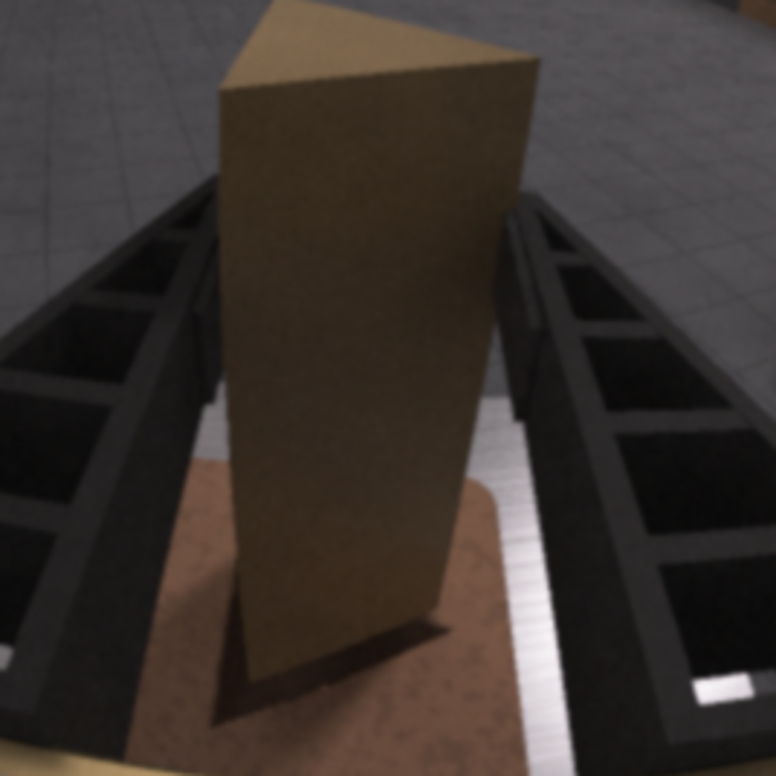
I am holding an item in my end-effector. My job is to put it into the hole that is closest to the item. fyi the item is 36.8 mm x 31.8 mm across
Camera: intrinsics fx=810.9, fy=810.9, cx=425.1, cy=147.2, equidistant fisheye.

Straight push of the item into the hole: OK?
No. Shift the item 3 mm to the left and 4 mm nearer to the camera. Then guide it straight in.

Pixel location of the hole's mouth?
[301, 624]

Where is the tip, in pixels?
[319, 602]

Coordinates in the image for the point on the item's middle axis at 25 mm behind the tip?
[322, 517]

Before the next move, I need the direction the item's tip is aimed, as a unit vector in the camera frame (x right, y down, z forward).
[-0.10, 0.91, 0.40]

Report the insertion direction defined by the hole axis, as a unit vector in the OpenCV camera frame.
[-0.08, 0.91, 0.41]

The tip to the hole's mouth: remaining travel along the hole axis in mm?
2 mm

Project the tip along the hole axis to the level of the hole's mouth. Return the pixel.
[320, 606]
